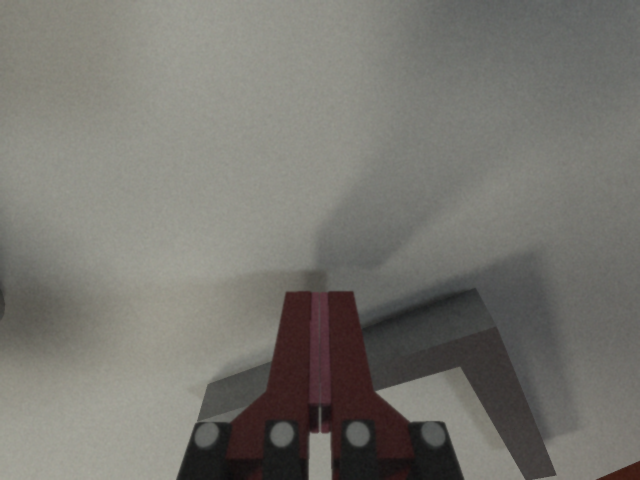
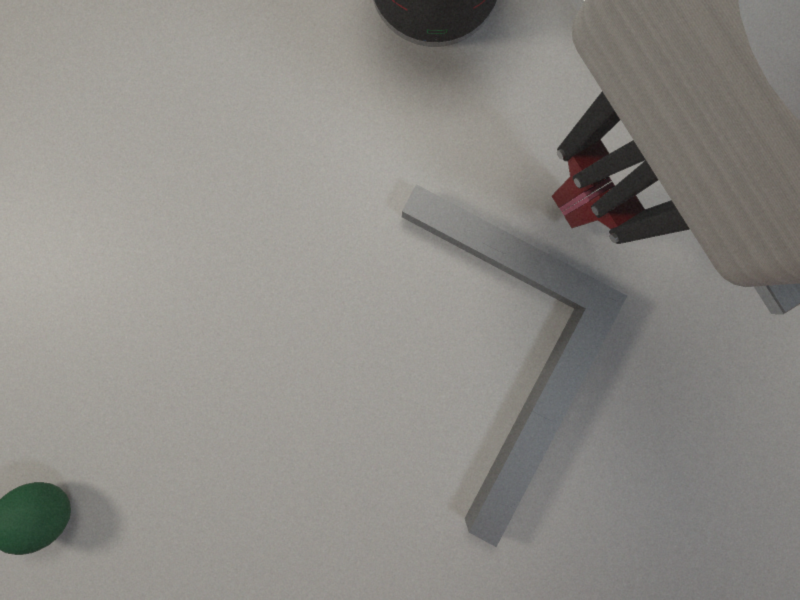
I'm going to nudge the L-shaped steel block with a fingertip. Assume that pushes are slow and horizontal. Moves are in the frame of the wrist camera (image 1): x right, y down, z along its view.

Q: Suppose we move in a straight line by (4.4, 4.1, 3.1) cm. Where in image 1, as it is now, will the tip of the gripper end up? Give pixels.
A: (424, 389)

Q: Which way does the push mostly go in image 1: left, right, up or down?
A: right

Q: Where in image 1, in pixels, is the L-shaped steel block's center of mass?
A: (430, 394)

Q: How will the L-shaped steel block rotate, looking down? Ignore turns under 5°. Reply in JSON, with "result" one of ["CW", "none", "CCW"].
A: {"result": "none"}

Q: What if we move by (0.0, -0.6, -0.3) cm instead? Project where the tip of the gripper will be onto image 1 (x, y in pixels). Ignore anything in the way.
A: (319, 288)

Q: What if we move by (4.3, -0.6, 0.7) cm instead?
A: (444, 285)

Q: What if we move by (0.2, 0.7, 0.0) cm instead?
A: (326, 329)

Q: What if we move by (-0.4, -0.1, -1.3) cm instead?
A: (306, 311)

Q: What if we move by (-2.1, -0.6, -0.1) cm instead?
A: (255, 287)
